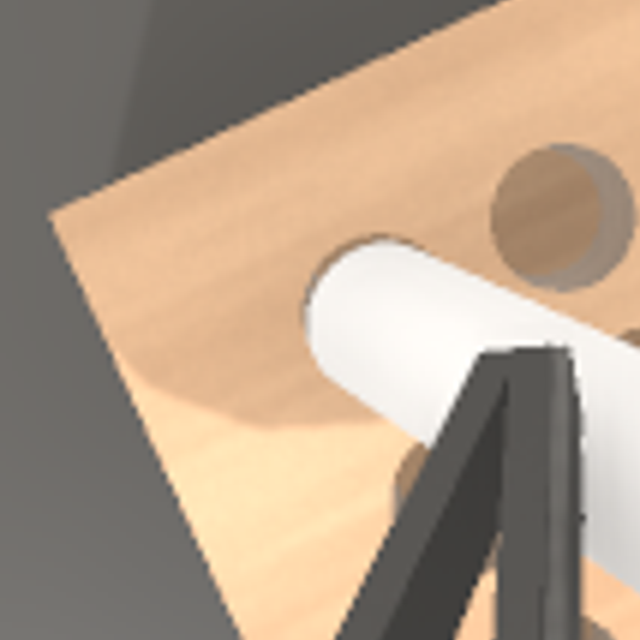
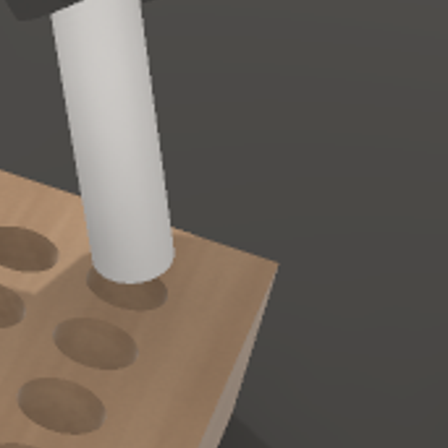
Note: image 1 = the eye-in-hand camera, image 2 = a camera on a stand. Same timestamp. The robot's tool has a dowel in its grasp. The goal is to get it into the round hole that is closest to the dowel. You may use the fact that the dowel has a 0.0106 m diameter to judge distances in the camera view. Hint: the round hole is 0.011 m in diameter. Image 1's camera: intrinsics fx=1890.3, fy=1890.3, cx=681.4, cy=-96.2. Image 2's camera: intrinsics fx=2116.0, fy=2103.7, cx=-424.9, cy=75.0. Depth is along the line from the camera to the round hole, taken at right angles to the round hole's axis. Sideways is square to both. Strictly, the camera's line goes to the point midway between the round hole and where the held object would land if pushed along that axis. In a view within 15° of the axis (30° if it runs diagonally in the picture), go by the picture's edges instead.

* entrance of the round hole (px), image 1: (378, 309)
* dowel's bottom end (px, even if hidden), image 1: (377, 316)
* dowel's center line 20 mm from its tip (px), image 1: (485, 377)
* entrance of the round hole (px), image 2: (126, 286)
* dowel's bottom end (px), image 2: (133, 258)
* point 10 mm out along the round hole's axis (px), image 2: (143, 225)
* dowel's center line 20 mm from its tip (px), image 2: (116, 145)
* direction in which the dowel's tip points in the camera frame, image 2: [0.26, 0.78, 0.57]
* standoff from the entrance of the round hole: 4.4 mm
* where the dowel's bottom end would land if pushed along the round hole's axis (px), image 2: (126, 285)
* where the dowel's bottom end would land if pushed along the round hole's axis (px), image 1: (377, 312)
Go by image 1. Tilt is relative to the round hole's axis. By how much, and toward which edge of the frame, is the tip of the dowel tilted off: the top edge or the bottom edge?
7° toward the top edge
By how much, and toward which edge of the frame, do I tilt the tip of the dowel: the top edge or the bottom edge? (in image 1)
7° toward the bottom edge
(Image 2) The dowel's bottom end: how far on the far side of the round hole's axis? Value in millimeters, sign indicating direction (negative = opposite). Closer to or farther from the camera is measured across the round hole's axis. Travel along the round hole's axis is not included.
0.1
